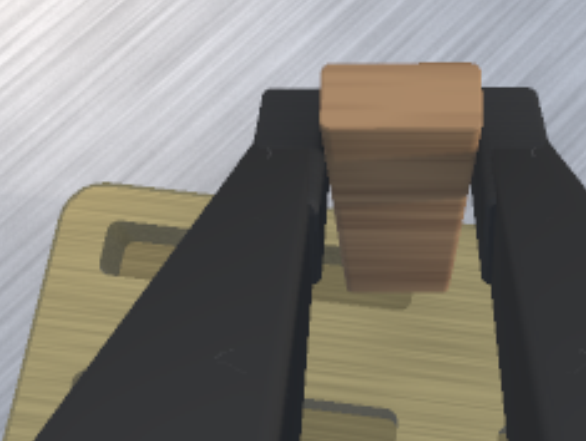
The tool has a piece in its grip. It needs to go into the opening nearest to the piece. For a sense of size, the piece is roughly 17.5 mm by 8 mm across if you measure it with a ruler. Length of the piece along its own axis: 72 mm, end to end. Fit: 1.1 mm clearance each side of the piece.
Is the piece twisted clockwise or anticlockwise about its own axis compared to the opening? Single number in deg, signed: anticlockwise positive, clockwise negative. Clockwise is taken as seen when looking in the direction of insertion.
7.0
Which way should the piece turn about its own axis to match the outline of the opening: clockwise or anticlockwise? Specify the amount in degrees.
Clockwise, 7.0 degrees
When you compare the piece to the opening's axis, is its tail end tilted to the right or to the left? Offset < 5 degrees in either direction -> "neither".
neither
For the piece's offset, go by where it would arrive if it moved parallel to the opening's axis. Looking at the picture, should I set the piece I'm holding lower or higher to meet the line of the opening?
higher
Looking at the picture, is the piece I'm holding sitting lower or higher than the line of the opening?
lower
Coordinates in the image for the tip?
(397, 269)
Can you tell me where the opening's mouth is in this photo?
(358, 276)
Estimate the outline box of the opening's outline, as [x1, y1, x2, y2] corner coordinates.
[299, 242, 416, 312]
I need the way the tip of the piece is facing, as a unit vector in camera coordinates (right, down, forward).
[0.02, 0.39, 0.92]
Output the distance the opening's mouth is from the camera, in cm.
19.0 cm
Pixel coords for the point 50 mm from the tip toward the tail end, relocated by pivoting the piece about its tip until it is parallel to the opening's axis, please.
(400, 168)
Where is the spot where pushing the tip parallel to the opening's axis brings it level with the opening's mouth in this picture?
(397, 280)
